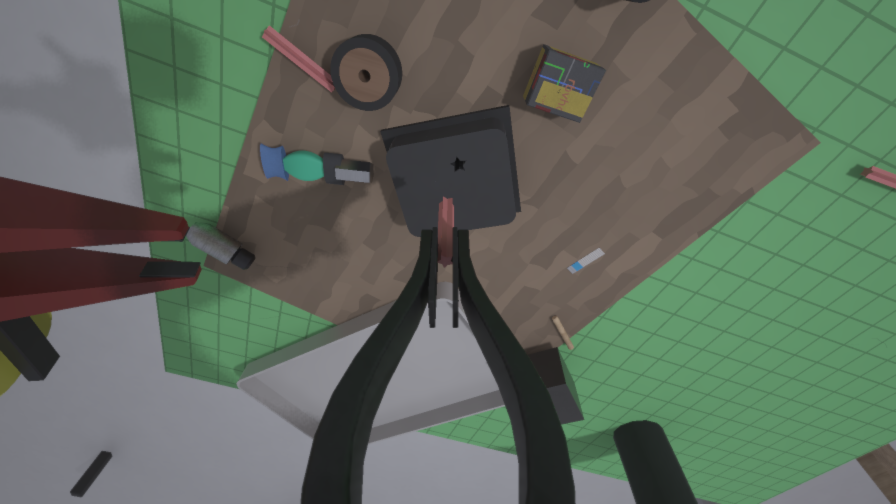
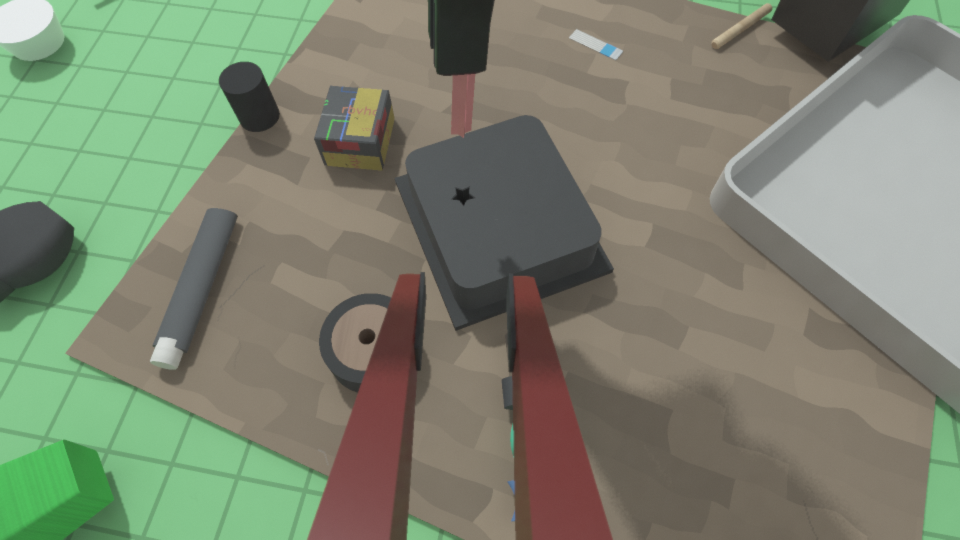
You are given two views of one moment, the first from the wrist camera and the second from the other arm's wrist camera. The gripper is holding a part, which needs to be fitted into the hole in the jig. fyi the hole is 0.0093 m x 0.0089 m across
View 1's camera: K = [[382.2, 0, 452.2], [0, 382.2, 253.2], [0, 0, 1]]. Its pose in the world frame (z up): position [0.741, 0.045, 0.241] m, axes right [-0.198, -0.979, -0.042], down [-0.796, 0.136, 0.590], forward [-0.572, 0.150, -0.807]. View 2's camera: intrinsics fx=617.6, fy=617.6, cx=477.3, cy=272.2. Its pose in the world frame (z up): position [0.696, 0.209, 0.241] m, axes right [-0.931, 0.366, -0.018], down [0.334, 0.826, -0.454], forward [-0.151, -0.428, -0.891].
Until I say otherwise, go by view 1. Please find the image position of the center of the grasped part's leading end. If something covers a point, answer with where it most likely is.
(446, 202)
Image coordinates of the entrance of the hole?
(458, 164)
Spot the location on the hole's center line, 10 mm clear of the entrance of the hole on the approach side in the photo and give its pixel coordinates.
(457, 171)
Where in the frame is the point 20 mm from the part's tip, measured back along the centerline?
(446, 226)
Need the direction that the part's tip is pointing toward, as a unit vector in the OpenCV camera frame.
[0.00, -0.66, 0.75]
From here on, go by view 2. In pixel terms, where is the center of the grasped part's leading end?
(460, 130)
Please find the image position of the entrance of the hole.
(462, 195)
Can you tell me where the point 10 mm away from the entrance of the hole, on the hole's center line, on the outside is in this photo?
(462, 181)
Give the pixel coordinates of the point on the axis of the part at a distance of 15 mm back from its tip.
(461, 98)
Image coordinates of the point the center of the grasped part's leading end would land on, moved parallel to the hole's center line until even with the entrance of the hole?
(464, 203)
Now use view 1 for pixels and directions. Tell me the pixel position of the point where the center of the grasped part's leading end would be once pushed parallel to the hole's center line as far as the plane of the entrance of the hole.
(451, 164)
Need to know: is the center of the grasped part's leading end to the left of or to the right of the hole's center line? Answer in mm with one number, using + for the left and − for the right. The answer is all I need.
+4.3
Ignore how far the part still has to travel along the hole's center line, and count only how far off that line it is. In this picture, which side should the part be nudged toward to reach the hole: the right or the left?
It should be nudged toward the right.
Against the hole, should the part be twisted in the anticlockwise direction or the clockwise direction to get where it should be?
clockwise
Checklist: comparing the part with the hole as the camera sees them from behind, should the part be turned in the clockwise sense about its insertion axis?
Yes
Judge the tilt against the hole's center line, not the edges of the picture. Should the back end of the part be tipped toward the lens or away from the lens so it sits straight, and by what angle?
Toward the lens, 5°
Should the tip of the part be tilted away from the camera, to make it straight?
Yes
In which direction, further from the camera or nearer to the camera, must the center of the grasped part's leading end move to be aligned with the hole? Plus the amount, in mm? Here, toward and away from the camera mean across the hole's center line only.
nearer, 0.5 mm
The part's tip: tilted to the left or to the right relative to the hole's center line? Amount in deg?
left, 3°
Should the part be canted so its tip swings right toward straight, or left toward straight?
Right
